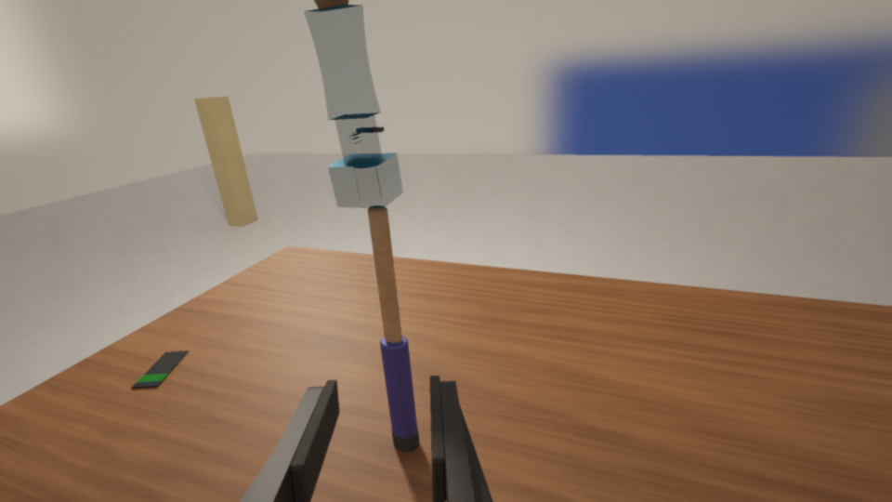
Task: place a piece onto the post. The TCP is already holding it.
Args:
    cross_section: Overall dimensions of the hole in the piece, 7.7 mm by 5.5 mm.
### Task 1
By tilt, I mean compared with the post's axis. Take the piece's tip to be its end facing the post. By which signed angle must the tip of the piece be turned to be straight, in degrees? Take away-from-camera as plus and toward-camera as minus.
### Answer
-3.5°

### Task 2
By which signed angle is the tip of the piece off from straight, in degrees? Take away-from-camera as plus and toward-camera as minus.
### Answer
+3.5°

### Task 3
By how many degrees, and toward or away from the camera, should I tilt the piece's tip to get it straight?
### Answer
3.5 degrees, toward the camera.

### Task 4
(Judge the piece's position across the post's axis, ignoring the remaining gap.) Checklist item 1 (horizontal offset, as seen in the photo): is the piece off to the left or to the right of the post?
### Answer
Left

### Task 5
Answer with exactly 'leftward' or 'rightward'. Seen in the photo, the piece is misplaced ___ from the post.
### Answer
leftward

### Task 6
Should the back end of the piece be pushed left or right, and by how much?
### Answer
Right, 3.5°

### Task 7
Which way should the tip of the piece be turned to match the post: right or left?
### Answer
Left

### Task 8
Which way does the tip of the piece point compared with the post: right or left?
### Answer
Right
